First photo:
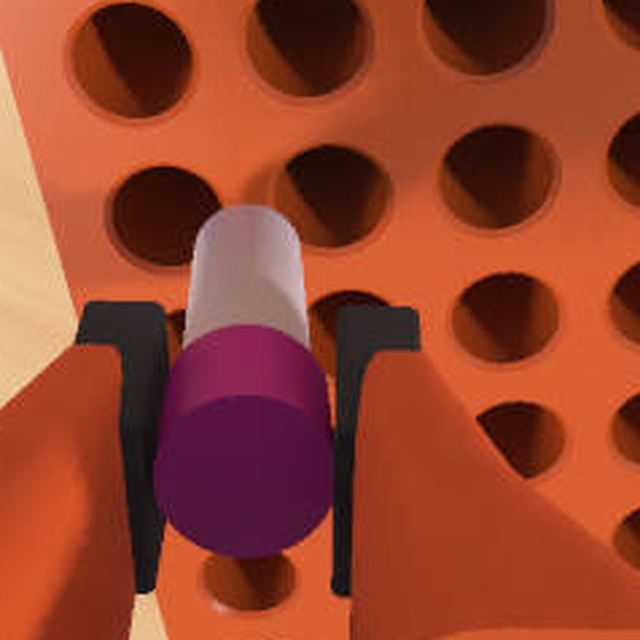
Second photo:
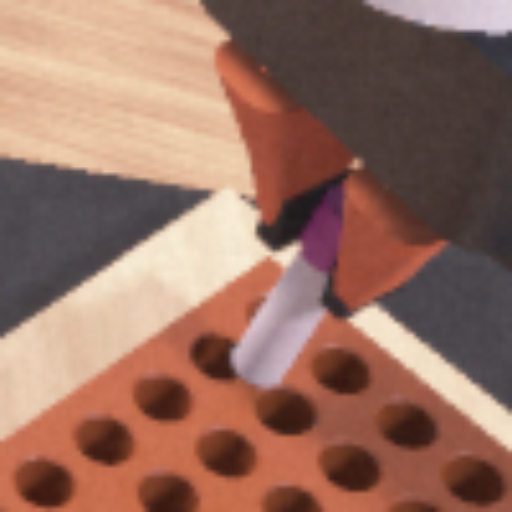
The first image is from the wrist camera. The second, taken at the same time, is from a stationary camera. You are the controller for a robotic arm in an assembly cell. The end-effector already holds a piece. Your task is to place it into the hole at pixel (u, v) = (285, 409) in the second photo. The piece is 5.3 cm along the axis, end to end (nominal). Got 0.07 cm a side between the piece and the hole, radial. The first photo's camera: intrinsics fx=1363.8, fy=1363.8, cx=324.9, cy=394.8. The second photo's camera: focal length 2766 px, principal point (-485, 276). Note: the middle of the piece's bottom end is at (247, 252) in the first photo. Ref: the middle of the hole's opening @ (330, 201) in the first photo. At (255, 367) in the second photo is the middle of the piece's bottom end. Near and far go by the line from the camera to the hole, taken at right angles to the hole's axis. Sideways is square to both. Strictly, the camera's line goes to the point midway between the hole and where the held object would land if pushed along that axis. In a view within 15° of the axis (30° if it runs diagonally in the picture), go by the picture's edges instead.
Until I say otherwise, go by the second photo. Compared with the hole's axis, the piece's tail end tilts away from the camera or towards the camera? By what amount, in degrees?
away, 6.8 deg
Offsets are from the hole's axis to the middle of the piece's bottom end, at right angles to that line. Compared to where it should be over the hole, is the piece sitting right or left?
left
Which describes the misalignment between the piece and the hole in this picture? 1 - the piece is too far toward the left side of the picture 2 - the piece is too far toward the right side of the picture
1
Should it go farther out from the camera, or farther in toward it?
Farther in toward the camera, 2.5 mm.
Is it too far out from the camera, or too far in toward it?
Too far out from the camera, 2.5 mm.
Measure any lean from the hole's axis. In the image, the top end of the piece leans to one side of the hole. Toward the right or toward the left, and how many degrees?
Toward the right, 8.2°
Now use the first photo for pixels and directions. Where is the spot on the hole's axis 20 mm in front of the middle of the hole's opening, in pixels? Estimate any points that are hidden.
(329, 290)
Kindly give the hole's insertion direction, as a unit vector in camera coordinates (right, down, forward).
[0.01, -0.58, 0.82]
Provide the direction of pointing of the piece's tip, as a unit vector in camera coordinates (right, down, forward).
[-0.05, -0.42, 0.90]
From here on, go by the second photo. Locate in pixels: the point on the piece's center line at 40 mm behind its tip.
(332, 249)
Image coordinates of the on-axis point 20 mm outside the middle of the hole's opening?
(308, 354)
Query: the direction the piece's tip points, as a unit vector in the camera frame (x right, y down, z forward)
[-0.21, 0.65, 0.73]
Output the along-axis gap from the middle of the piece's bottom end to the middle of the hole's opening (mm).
6.8 mm
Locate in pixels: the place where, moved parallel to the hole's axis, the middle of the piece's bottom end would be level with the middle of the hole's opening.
(248, 386)
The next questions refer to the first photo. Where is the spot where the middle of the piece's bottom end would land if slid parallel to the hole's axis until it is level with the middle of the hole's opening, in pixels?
(250, 223)
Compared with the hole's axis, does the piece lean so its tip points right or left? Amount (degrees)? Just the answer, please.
left, 2.5 deg
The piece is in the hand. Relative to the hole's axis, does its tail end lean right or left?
right
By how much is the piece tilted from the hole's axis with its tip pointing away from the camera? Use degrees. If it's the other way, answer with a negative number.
+10.3
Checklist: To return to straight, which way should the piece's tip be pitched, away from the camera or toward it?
The tip should be pitched 10.3° toward the camera.
